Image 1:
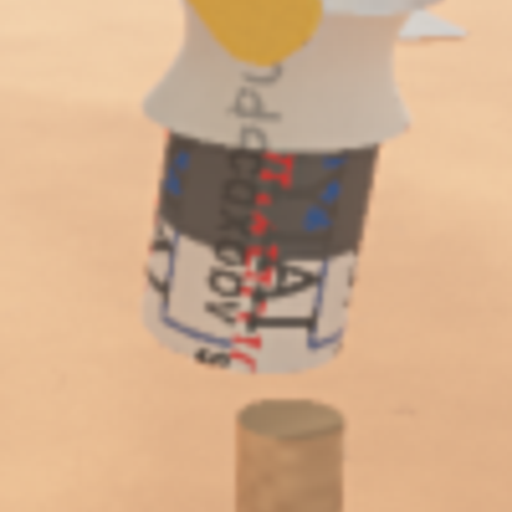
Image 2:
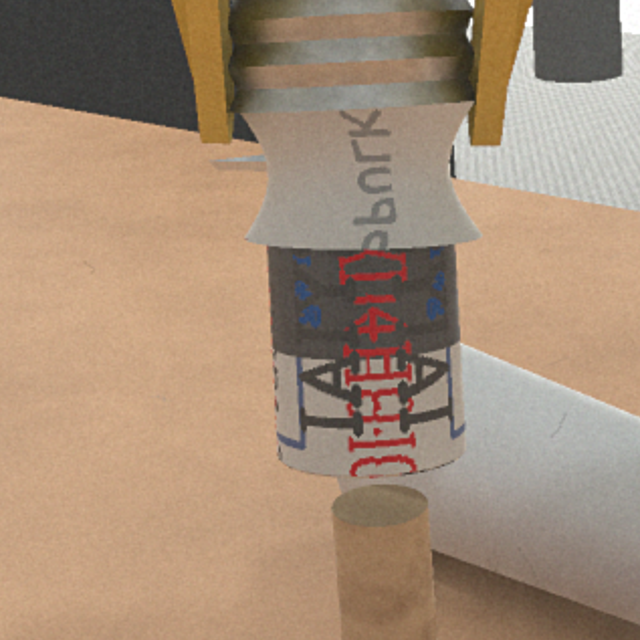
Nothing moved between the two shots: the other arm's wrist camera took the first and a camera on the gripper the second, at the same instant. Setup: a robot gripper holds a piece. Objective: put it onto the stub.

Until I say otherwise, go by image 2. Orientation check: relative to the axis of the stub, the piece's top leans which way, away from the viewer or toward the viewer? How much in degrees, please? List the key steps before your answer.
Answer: If it were straight, the piece would be seen about 67° from end-on
It's seen about 75° from end-on
Its top leans 75 - 67 = 8° away from the viewer, so its leading end points toward the viewer
=> Away, 8°
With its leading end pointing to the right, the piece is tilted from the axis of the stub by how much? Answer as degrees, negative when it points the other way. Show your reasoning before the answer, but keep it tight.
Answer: Leading end at (371, 452)
30 mm back along its center line: (356, 167)
If it were straight, that would be at (351, 174)
The difference has a component of 6.4 px to the right
At about 9.57 px/mm, that's 6.4 / 9.57 = 0.7 mm
Its top leans asin(0.7 / 30) = 1° that way, so its leading end points to the left
=> -1
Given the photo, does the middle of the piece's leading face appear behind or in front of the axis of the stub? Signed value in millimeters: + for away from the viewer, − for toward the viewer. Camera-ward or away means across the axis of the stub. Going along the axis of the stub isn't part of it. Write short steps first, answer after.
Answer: Image 2: leading end at (371, 452), stub at (379, 504)
Image 1: leading end at (240, 329), stub at (291, 418)
Let g be the gap along the axis, d the offset away from image 2's camera, and s the offset to the right in image 2
s ≈ -0.4 mm
In image 2 it looks 5.3 mm out along the axis: 0.91 g + 0.42 d = 5.3
In image 1 it looks -5.2 mm across the axis (right is positive): 0.96 d - 0.27 s = -5.2
Solving: g = 8.4 mm, d = -5.5 mm
=> -5.5
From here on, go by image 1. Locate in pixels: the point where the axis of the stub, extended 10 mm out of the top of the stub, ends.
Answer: (294, 323)
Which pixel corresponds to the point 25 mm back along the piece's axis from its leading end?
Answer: (281, 89)
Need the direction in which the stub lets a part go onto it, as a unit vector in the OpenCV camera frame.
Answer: [0.01, 0.95, 0.32]
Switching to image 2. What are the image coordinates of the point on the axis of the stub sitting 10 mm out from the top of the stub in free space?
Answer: (373, 417)
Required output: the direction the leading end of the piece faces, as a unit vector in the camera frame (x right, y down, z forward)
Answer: [0.05, 1.00, -0.03]
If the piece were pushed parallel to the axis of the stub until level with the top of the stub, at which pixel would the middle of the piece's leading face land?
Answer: (377, 528)
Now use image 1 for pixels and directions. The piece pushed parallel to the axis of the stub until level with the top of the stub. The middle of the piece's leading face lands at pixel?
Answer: (238, 409)
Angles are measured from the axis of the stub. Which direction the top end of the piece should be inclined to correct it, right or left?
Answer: It should be inclined to the left.
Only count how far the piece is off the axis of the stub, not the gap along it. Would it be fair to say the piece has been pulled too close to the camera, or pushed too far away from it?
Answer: pushed
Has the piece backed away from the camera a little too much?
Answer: Yes
